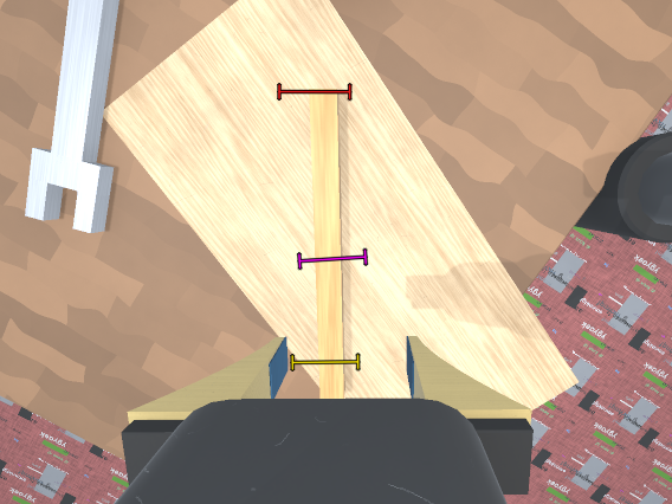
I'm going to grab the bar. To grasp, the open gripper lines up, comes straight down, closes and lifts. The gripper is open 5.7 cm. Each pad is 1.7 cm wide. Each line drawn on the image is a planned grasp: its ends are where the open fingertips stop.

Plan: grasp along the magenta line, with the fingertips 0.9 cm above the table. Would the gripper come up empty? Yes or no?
No
